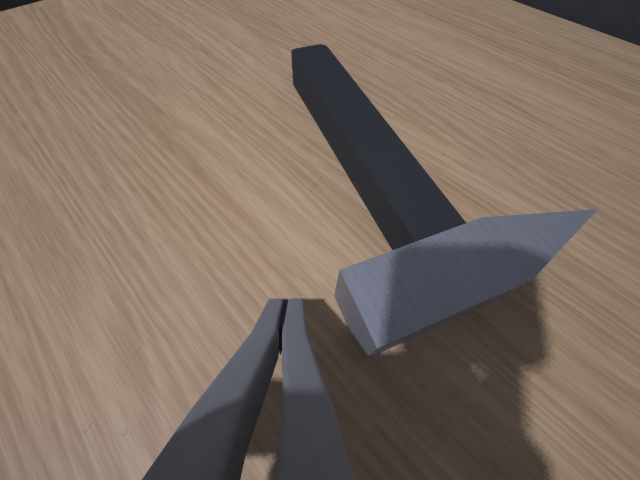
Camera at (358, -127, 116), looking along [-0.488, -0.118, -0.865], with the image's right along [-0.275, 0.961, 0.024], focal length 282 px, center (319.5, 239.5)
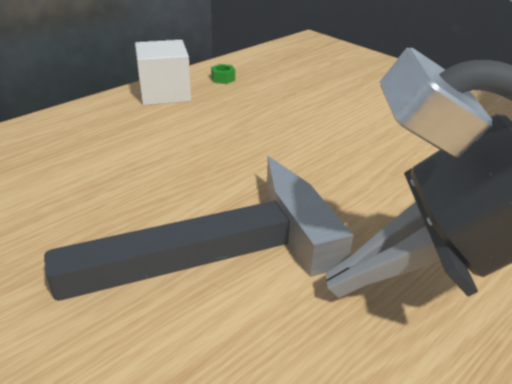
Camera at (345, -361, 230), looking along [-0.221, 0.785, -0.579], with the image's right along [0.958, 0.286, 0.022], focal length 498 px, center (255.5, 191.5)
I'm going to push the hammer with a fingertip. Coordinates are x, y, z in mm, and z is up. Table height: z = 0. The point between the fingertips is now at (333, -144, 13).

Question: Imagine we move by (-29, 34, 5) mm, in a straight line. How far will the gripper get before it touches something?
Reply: About 15 mm

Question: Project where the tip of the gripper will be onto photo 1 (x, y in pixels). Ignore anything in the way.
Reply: (391, 260)
